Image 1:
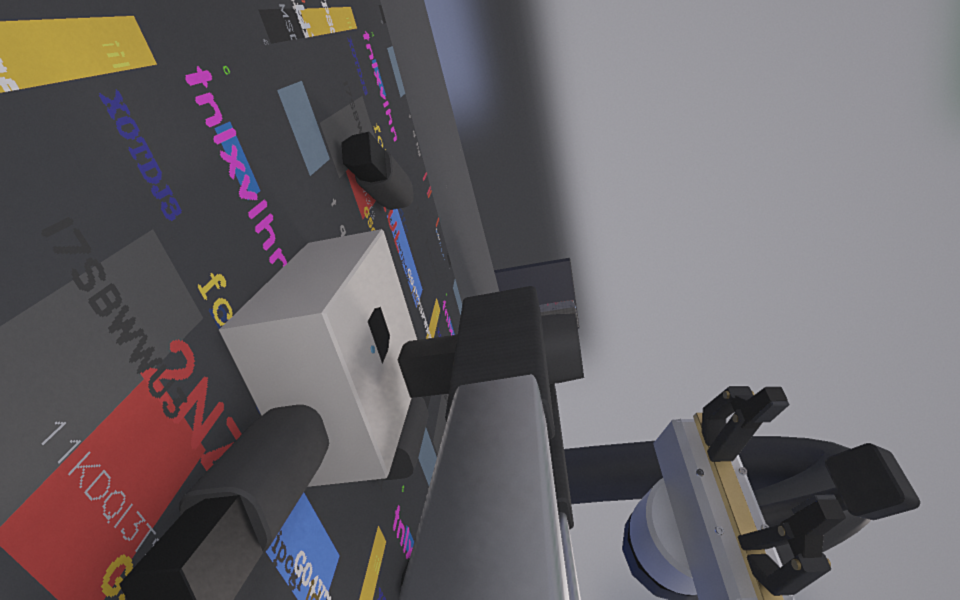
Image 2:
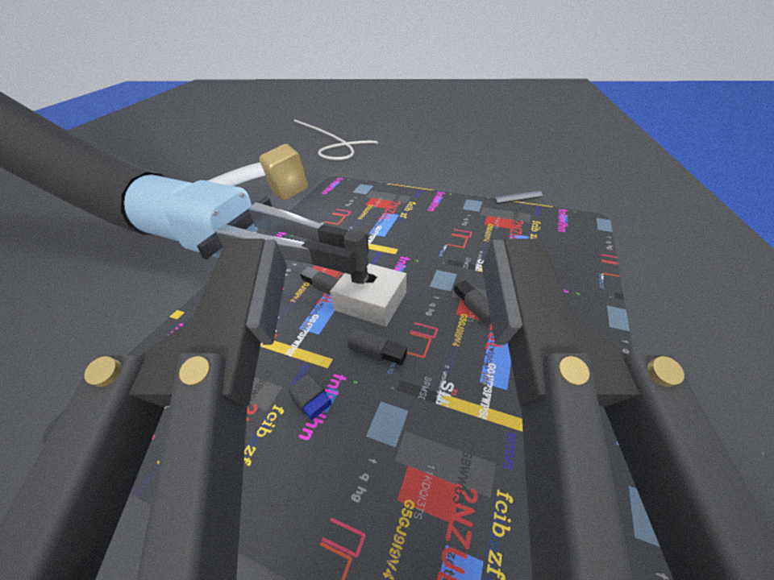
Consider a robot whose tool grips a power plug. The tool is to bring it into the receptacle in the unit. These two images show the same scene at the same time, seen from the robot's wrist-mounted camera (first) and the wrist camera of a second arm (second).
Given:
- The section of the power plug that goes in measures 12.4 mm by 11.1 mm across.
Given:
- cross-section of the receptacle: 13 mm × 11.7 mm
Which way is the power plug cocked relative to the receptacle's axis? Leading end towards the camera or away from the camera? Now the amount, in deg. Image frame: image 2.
0°

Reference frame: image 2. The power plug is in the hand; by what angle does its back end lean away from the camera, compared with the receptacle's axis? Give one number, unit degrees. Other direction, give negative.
0

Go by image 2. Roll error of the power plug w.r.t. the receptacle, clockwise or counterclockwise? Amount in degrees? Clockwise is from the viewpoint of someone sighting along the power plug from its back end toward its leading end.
2° counterclockwise

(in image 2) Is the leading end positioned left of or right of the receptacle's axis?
left

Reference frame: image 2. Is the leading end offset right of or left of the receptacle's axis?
left

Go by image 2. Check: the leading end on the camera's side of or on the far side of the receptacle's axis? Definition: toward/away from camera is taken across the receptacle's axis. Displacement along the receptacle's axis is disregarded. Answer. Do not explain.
camera's side

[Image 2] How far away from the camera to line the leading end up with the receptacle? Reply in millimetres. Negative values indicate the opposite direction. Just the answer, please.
6.4

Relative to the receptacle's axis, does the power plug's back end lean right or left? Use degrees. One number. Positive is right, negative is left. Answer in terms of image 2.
-1
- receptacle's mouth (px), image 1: (380, 331)
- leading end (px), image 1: (407, 366)
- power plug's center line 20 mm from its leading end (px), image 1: (481, 357)
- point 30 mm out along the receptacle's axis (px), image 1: (492, 314)
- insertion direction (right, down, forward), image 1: [-0.98, 0.16, 0.15]
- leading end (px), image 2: (360, 279)
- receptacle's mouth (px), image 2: (369, 278)
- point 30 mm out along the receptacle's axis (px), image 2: (367, 251)
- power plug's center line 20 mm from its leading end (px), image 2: (358, 261)
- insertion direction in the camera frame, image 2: [0.04, 0.73, 0.68]
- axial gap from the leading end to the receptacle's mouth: 5.5 mm
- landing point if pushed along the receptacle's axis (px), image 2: (361, 284)
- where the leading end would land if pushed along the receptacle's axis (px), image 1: (387, 369)

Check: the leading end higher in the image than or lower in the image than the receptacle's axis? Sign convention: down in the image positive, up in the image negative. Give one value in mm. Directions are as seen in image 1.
10.0

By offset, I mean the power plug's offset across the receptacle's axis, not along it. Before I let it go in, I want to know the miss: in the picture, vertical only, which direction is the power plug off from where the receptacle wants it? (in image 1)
Down

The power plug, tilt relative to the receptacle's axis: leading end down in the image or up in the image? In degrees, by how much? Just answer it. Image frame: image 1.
1° up

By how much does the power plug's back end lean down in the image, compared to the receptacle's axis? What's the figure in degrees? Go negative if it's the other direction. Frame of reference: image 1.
1
